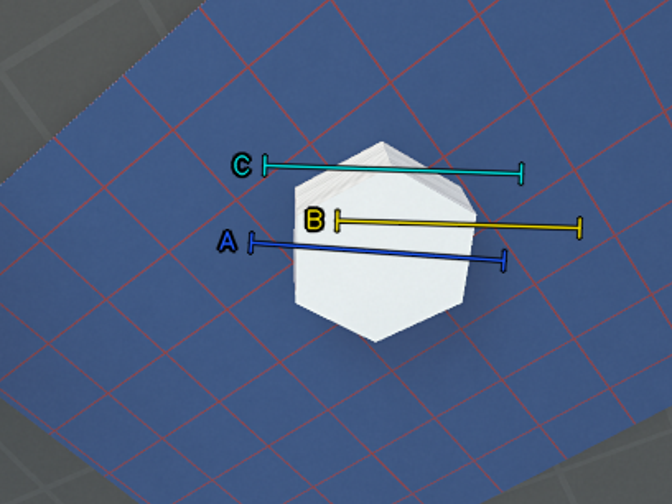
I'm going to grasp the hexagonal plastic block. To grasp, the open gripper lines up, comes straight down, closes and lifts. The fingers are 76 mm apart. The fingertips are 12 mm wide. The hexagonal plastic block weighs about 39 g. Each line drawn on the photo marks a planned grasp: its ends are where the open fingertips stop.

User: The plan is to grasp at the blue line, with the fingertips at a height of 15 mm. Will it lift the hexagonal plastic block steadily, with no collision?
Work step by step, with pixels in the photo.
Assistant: Open fingertips: [251, 242] and [504, 260]
Way in: clear.
The fingers overlap it by 5 mm from their tips.
Width at the pads: 50 mm
Once gripped, the pads press on it about 5° from head-on.
Weight: about 39 g
Center of mass: [378, 245], 0 mm horizontally from the middle of where it's gripped
The pads can hold that.
Answer: Yes
